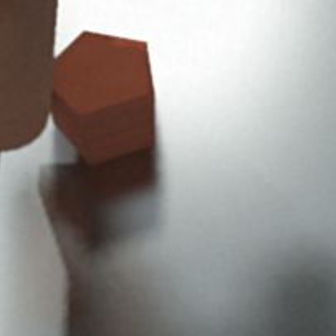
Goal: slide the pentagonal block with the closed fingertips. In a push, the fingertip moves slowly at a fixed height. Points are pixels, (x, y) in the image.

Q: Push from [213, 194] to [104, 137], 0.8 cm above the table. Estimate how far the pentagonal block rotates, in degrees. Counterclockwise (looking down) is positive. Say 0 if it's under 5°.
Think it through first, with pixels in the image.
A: In the image, it goes mostly left.
The center of mass is at [104, 95]. Projected to the push's height, it's at [106, 104].
The push's line passes below the center of mass.
Pushing left, below the center of mass, turns it clockwise.
Answer: -14
